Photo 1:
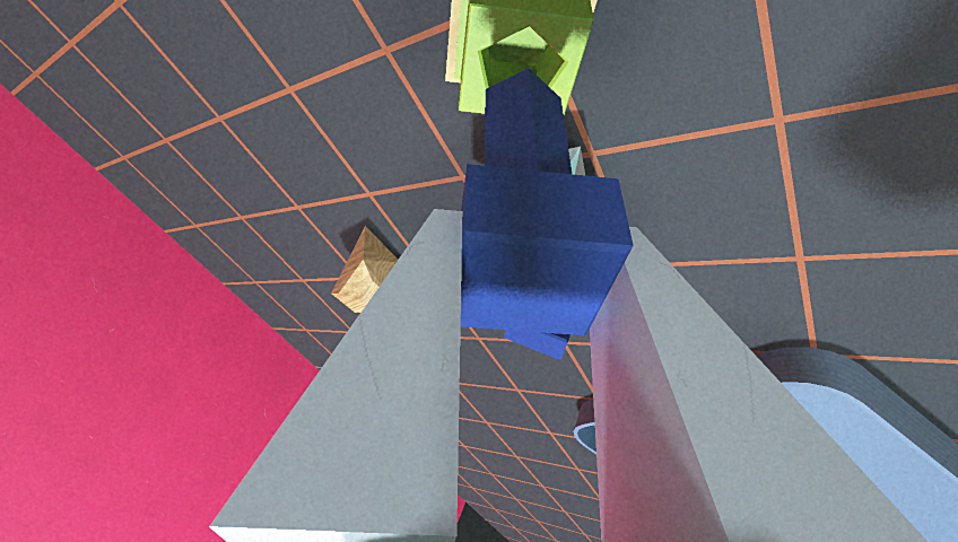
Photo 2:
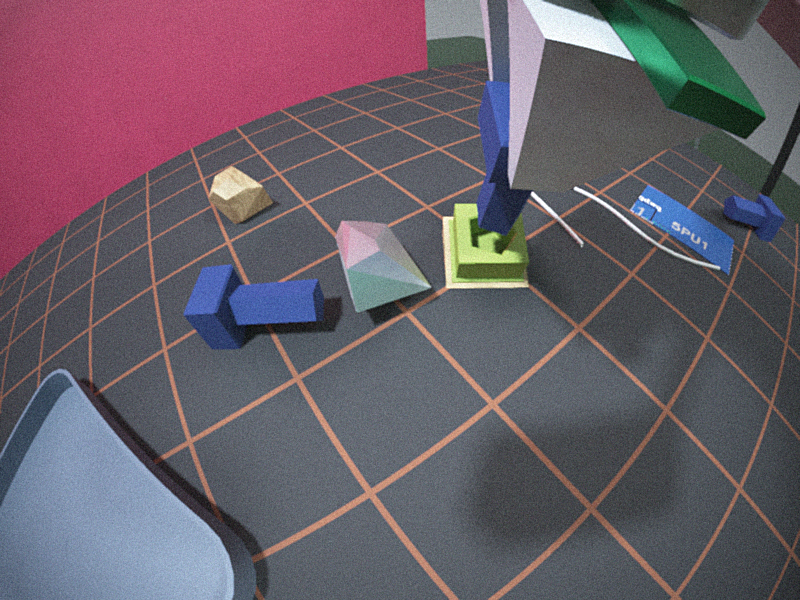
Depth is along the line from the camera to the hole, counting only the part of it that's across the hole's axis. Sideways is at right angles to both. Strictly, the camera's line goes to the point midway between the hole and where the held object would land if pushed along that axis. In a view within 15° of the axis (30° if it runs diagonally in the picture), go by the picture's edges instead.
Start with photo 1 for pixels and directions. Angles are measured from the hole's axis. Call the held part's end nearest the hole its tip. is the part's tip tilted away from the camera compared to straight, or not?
yes
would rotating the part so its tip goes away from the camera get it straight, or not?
no
